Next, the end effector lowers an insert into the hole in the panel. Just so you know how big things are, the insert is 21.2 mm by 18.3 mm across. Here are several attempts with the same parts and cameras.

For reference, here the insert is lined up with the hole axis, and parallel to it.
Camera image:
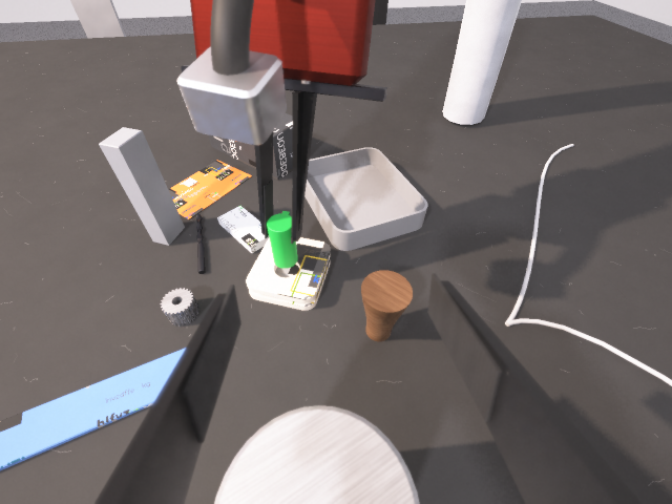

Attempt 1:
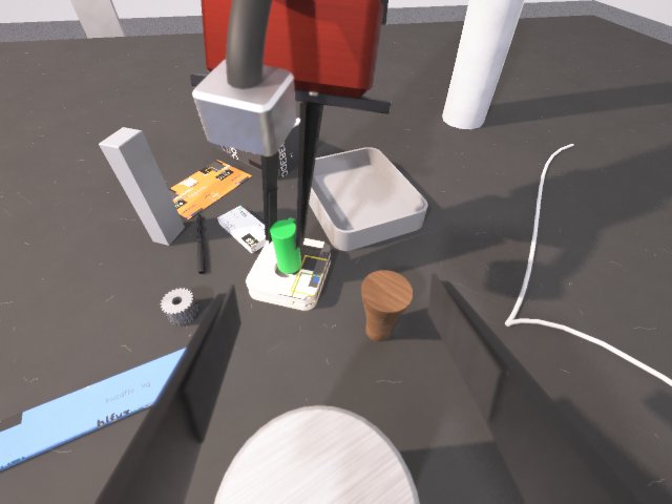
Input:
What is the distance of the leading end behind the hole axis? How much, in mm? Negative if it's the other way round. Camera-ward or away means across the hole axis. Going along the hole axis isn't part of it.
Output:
-1.1
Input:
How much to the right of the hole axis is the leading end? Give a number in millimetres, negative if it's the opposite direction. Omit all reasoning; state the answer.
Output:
2.4
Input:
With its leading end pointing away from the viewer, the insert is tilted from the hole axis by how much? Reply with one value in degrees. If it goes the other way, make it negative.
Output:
0.2
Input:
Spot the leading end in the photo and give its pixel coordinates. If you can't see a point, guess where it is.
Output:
(289, 264)

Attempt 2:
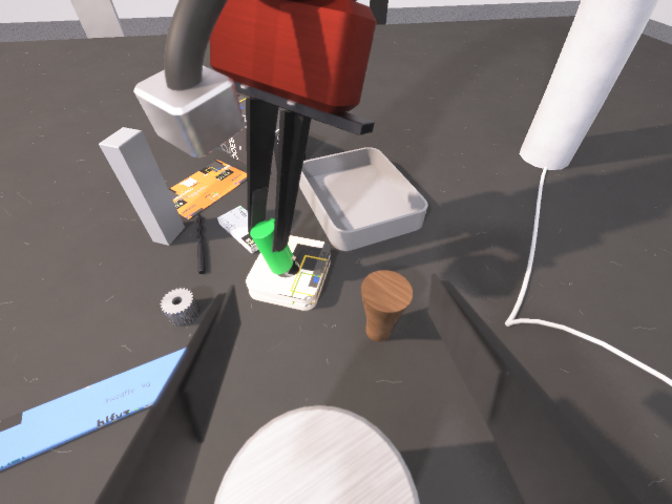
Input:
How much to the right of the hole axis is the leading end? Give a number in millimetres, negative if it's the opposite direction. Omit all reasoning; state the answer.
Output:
-3.9
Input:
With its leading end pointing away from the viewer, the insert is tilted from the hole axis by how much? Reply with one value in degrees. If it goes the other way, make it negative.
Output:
-6.3
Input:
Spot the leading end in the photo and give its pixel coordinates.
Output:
(281, 265)

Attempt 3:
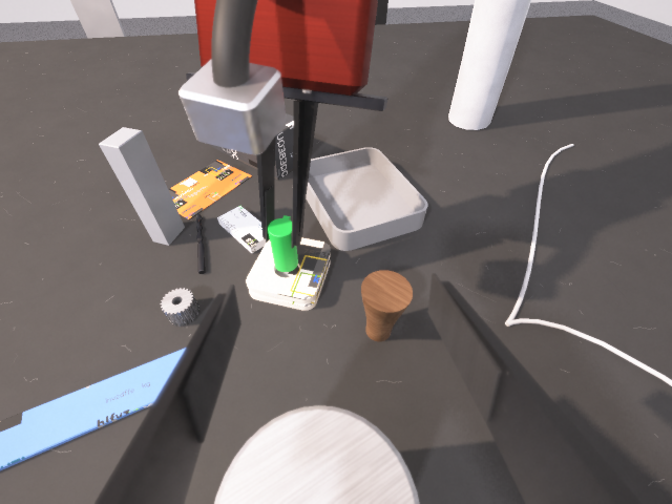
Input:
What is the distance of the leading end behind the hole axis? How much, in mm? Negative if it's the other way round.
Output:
0.0
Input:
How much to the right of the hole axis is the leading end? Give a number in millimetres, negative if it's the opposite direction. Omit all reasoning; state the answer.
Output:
0.0
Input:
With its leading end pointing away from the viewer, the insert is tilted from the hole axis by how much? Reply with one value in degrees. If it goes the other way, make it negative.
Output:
0.0
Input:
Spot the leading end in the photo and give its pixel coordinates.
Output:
(286, 263)

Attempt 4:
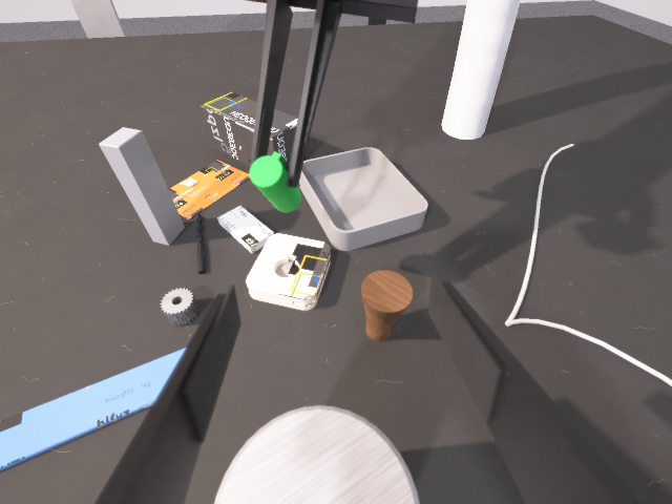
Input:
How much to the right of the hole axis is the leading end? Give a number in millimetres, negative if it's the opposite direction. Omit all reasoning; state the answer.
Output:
6.6
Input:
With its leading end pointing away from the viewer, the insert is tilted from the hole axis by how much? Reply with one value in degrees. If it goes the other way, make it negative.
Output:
26.2
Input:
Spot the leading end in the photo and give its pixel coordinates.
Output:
(287, 199)

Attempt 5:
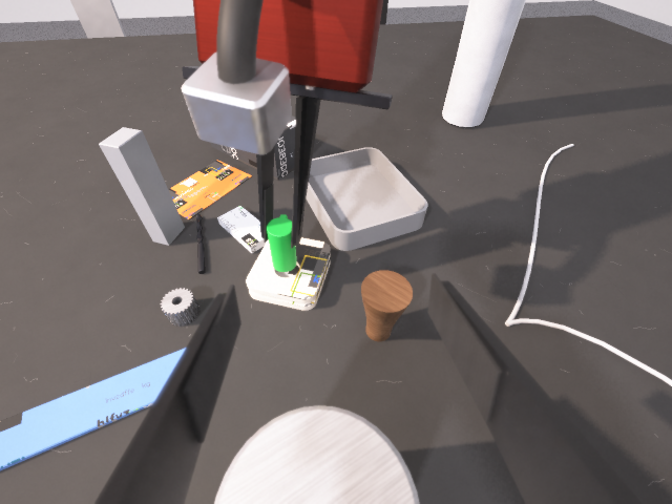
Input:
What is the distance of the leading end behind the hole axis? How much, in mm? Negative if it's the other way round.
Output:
-2.8
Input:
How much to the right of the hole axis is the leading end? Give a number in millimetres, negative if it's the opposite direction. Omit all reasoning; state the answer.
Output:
-1.2
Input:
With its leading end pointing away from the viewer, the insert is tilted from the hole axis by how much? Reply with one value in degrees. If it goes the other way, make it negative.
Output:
1.1
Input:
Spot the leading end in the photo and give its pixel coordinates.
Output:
(284, 263)

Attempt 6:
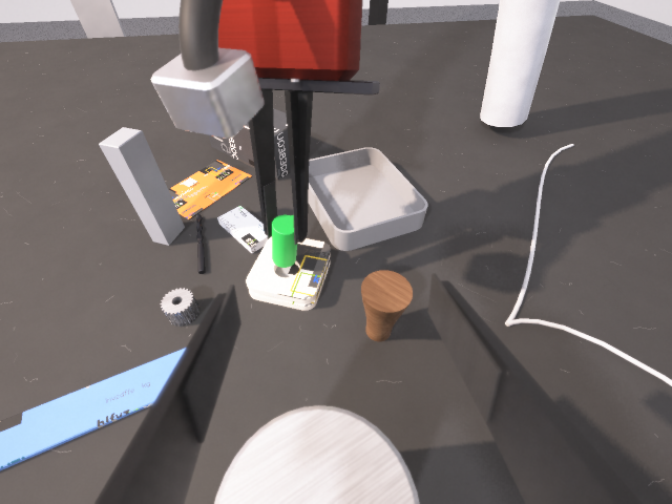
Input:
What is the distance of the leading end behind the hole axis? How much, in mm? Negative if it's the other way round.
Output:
2.5
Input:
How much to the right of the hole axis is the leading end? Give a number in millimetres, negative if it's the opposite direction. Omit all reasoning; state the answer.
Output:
-1.1
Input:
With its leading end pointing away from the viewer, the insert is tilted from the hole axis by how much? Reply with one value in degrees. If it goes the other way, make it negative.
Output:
5.3
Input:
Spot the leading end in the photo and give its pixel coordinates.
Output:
(284, 258)

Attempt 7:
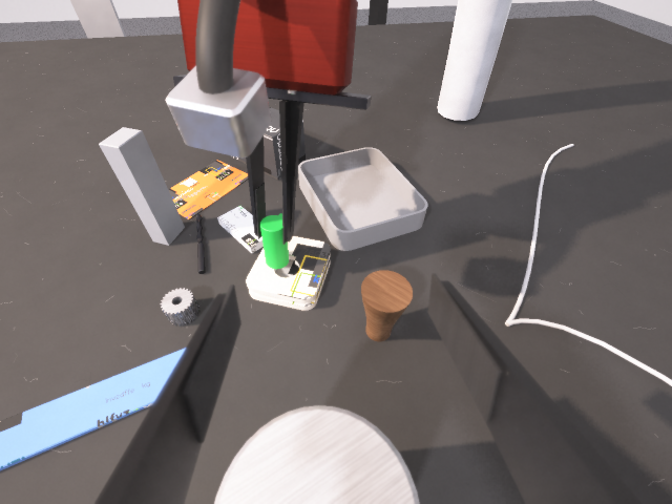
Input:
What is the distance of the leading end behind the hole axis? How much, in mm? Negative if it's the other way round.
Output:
6.4
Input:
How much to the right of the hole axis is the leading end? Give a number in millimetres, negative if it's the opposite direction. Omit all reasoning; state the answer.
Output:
-6.6
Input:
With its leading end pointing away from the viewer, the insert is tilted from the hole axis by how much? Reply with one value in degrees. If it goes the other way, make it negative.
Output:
-3.4
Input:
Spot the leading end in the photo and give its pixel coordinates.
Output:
(277, 260)
